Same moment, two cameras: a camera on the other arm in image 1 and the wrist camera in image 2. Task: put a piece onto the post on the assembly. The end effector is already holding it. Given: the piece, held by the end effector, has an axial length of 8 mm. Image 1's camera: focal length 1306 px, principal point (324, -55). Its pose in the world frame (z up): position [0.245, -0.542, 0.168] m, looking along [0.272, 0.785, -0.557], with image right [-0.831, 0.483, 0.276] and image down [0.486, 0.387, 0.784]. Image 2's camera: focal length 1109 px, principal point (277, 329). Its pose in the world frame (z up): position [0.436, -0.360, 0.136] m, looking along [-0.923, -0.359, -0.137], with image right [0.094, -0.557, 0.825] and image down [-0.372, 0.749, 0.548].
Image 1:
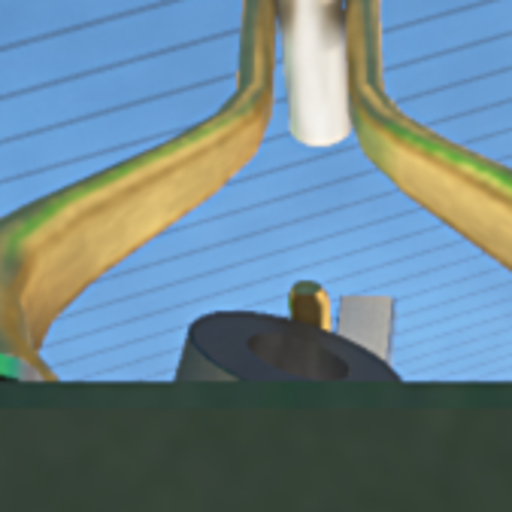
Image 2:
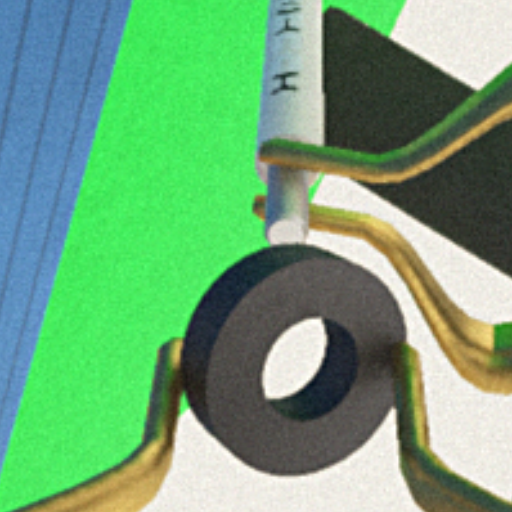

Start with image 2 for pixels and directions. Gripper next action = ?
Swing the piece's tail end 29 degrees left and 20 degrees away from the camera, pivoting on its leading end. Shift the piece 5.1 mm away from the camera. Then guide it straight on.
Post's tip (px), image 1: (321, 130)
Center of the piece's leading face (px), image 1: (298, 356)
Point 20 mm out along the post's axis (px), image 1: (334, 275)
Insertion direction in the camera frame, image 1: [-0.07, -0.87, -0.49]
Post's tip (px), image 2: (285, 235)
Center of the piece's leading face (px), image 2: (280, 349)
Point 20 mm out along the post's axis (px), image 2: (282, 318)
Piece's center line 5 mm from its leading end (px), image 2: (300, 362)
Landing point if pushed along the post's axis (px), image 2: (286, 205)
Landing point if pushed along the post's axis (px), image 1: (273, 129)
